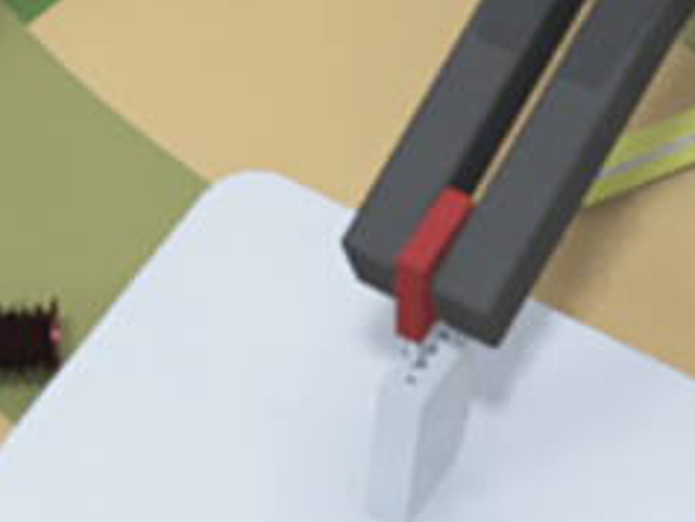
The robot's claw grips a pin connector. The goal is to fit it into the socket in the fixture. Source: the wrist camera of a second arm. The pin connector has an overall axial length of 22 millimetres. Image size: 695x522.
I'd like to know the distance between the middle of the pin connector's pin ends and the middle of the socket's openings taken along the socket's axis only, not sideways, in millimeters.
4.0 mm
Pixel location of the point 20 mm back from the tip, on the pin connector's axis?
(434, 240)
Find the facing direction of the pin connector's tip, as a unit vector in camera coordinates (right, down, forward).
[0.07, 0.48, 0.87]
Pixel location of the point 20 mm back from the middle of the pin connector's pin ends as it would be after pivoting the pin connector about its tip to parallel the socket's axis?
(444, 232)
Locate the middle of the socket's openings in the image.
(428, 356)
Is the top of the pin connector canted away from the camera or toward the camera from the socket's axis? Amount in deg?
Toward, 4°
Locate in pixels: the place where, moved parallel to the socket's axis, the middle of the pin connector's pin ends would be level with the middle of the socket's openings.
(427, 356)
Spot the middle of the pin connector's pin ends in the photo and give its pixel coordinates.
(430, 337)
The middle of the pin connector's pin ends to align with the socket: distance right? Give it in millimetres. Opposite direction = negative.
+0.1
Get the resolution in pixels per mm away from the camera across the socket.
6.9
